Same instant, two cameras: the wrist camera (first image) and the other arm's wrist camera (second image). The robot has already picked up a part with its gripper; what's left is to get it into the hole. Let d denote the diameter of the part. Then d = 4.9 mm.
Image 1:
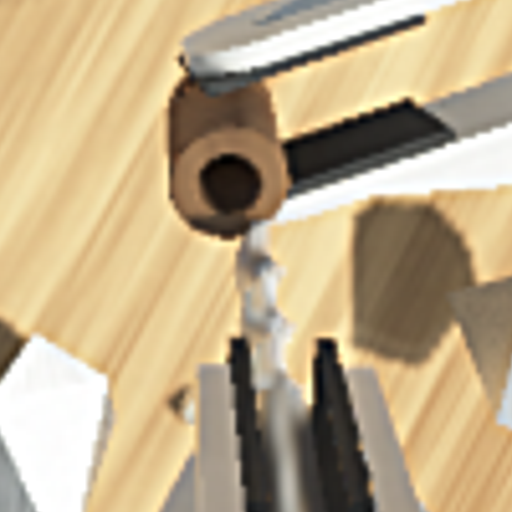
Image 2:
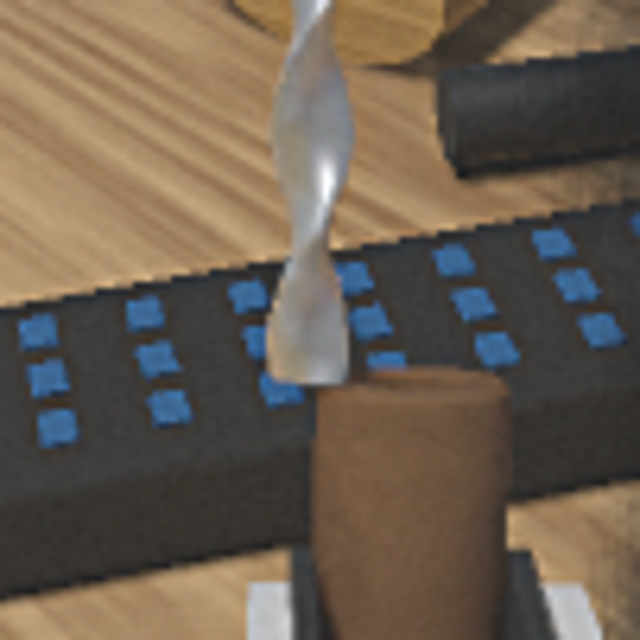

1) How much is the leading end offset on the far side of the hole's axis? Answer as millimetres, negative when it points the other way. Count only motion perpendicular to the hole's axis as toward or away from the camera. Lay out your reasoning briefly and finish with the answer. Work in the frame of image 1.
Image 1: leading end at [256, 241], hole at [228, 185]
Image 2: leading end at [307, 380], hole at [413, 380]
Let g be the gap along the axis, d the offset away from image 1's camera, and s the offset to the right in image 1
s ≈ 2.0 mm
In image 1 it looks 5.8 mm out along the axis: 0.35 g + 0.94 d - 0.02 s = 5.8
In image 2 it looks -0.1 mm out along the axis: 0.99 g + 0.01 d - 0.16 s = -0.1
Solving: g = 0.2 mm, d = 6.2 mm
Answer: 6.2
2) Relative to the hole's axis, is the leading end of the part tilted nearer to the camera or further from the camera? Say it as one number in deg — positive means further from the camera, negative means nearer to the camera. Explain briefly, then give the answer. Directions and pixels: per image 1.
If it were straight, the part would be seen about 22° from end-on
It's seen about 22° from end-on
Its rear end leans 22 - 22 = 0°
Answer: 0
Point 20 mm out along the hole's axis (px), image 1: [237, 266]
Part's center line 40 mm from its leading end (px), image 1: [281, 444]
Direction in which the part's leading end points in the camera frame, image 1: [-0.02, -0.32, 0.95]
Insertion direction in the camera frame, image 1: [-0.02, -0.33, 0.94]
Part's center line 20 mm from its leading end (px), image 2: [313, 33]
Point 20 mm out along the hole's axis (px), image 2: [421, 37]
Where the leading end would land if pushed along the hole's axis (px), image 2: [307, 382]
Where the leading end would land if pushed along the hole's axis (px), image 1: [256, 241]
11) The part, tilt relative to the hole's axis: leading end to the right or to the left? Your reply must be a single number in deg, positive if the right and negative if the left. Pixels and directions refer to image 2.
0
